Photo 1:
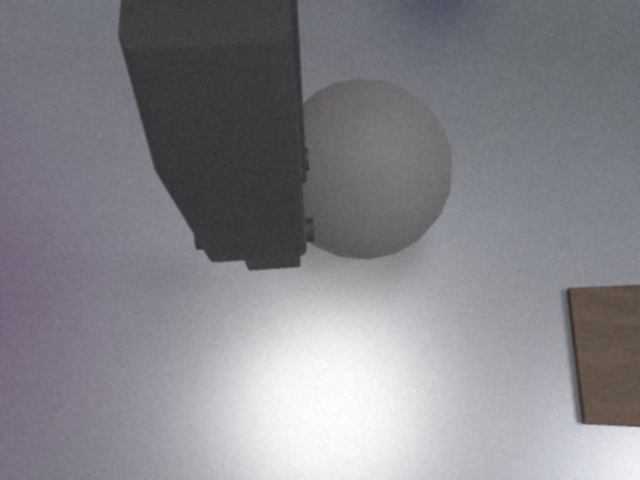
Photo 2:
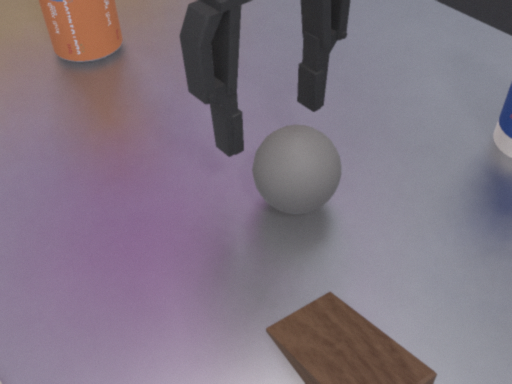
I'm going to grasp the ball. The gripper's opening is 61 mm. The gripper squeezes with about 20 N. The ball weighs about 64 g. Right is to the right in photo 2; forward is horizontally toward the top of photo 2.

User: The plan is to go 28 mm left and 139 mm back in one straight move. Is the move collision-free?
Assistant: No
